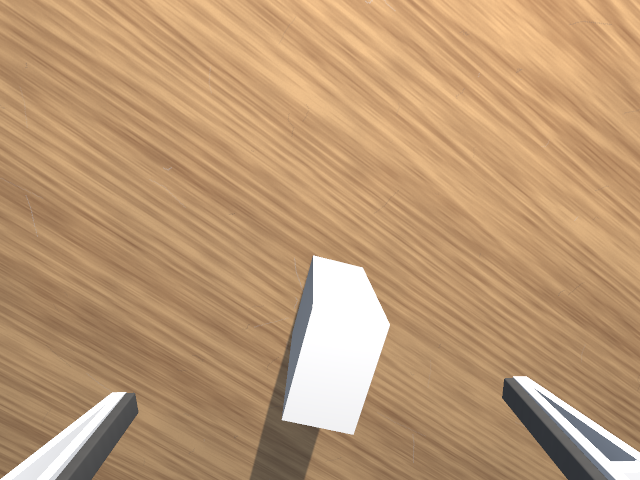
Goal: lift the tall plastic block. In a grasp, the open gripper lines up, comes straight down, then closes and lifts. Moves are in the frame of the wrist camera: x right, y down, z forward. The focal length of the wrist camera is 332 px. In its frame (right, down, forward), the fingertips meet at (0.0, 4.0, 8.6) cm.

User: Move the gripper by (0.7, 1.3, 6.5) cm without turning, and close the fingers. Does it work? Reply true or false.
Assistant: true

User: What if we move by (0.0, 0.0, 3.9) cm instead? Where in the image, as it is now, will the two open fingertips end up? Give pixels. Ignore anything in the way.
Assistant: (195, 350) and (445, 341)

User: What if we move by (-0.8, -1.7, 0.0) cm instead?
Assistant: (108, 334) and (472, 320)

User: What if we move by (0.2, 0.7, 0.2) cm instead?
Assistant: (148, 423) and (504, 408)

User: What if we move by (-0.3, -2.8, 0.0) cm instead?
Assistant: (124, 290) and (489, 277)

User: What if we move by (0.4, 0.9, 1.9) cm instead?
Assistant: (182, 402) and (480, 390)

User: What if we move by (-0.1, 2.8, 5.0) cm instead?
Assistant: (201, 409) and (432, 400)

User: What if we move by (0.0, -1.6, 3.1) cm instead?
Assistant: (187, 312) and (453, 303)
